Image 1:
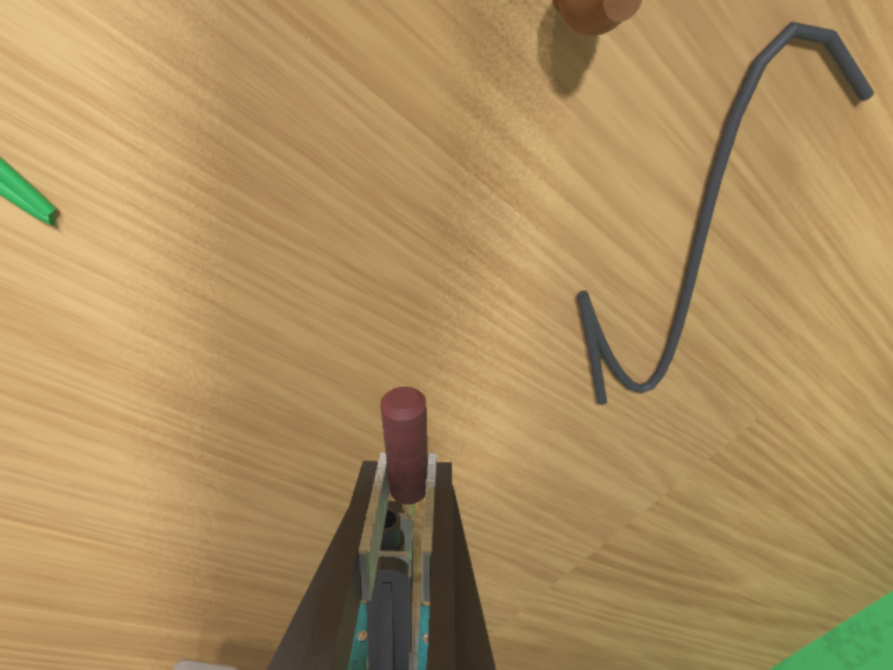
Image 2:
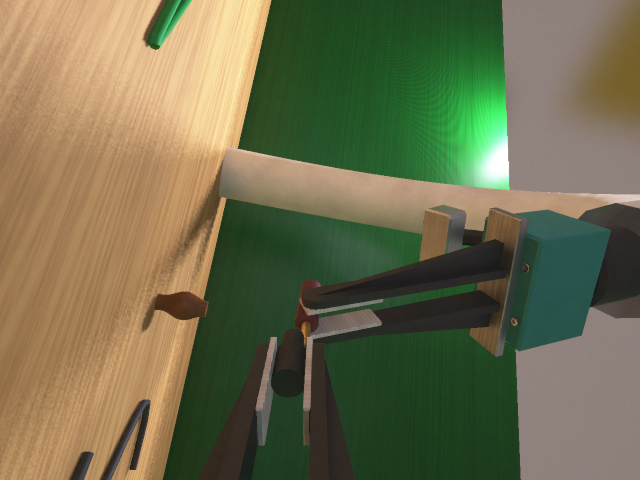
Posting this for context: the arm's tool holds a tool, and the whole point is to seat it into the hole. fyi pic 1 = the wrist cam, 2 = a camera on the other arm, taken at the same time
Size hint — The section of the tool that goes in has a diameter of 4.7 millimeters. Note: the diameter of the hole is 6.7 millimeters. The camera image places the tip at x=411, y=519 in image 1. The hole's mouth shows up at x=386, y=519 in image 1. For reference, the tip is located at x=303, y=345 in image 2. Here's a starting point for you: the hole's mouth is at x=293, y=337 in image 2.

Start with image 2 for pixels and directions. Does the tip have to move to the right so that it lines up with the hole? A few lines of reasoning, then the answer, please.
Tip at x=303, y=345, hole at x=293, y=337
Gap along the axis ≈ 6.6 mm
Pushed straight in, it lands at x=303, y=354
Its miss has a component of 11.2 px to the right
Scale that way ≈ 2.33 px/mm
Offset = 11.2 / 2.33 = 4.8 mm
Answer: no
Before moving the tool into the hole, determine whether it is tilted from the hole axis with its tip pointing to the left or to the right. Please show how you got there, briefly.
Tip at x=303, y=345
50 mm back along its center line: x=310, y=292
If it were straight, that would be at x=307, y=295
The difference has a component of 3.2 px to the right
At about 1.76 px/mm, that's 3.2 / 1.76 = 1.8 mm
Its back end leans asin(1.8 / 50) = 2° that way, so its tip points to the left
Answer: left
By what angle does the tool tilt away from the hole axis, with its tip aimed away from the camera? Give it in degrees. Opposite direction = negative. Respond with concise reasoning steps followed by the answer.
Tip at x=303, y=345
50 mm back along its center line: x=310, y=292
If it were straight, that would be at x=307, y=295
The difference has a component of 4.3 px nearer to the camera
At about 1.6 px/mm, that's 4.3 / 1.6 = 2.7 mm
Its back end leans asin(2.7 / 50) = 3° that way, so its tip points further from the camera
Answer: 3
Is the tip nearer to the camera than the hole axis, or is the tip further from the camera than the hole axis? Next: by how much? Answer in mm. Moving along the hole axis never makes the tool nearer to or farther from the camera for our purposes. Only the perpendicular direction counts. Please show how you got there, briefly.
Image 2: tip at x=303, y=345, hole at x=293, y=337
Image 1: tip at x=411, y=519, hole at x=386, y=519
Let g be the gap along the axis, d the offset away from image 2's camera, and s the offset to the right in image 2
s ≈ 4.8 mm
In image 2 it looks -3.0 mm out along the axis: 0.53 g - 0.85 d + 0.02 s = -3.0
In image 1 it looks 7.7 mm across the axis (right is positive): 1.0 d - 0.02 s = 7.7
Solving: g = 6.7 mm, d = 7.8 mm
Answer: 7.8 mm further
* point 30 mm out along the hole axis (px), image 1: x=385, y=461
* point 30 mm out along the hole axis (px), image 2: x=297, y=304
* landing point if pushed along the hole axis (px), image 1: x=410, y=531
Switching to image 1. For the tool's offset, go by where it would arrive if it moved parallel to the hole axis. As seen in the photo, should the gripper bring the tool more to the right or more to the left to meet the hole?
It should bring it more to the left.
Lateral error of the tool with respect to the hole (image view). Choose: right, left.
Right
